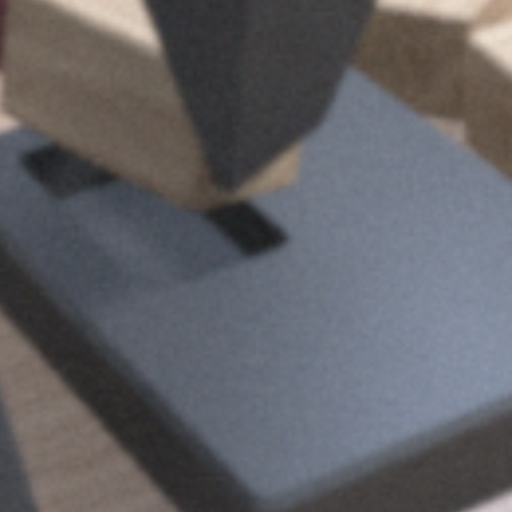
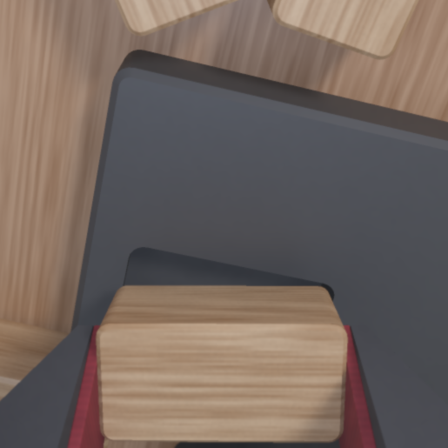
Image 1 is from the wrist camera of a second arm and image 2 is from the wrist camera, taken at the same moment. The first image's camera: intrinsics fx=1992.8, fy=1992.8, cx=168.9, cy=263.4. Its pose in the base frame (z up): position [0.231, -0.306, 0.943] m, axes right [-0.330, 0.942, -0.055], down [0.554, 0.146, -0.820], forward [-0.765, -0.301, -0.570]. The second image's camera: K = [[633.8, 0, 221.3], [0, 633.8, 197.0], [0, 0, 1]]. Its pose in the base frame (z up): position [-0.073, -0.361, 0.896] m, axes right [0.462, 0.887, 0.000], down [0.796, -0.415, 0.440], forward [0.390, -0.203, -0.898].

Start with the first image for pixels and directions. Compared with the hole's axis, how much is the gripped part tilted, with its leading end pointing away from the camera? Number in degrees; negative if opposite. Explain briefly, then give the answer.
Leading end at (143, 148)
10 mm back along its center line: (151, 83)
If it were straight, that would be at (139, 88)
The difference has a component of 5.7 px further from the camera
At about 3.45 px/mm, that's 5.7 / 3.45 = 1.7 mm
Its tail end leans asin(1.7 / 10) = 10° that way, so its leading end points nearer to the camera
Final answer: -10
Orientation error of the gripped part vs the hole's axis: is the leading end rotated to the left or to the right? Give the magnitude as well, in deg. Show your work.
Leading end at (143, 148)
10 mm back along its center line: (151, 83)
If it were straight, that would be at (139, 88)
The difference has a component of 12.7 px to the right
At about 6.96 px/mm, that's 12.7 / 6.96 = 1.8 mm
Its tail end leans asin(1.8 / 10) = 10° that way, so its leading end points to the left
Final answer: 10° left
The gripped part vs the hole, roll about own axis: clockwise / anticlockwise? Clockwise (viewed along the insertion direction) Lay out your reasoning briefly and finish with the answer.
Across its leading end, its midline runs from (51, 101) to (244, 199)
Matched to the hole, that would run from (77, 97) to (216, 204)
So it's rolled about 13° anticlockwise
Final answer: Anticlockwise
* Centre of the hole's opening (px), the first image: (148, 197)
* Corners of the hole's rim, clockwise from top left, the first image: (10, 156), (145, 111), (297, 241), (152, 296)
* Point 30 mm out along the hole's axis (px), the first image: (135, 17)
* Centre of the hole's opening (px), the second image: (223, 311)
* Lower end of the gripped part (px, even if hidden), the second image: (222, 336)
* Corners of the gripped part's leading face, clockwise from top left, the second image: (119, 288), (325, 288), (322, 383), (122, 382)
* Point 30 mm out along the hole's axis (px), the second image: (223, 414)
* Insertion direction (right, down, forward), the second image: [0.00, -0.44, 0.90]
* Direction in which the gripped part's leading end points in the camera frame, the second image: [0.01, -0.21, 0.98]
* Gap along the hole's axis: 8.5 mm
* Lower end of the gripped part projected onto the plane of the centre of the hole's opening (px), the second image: (222, 311)
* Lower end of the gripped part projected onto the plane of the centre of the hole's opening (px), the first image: (147, 197)
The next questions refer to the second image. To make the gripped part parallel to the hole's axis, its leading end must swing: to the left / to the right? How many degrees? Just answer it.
0°
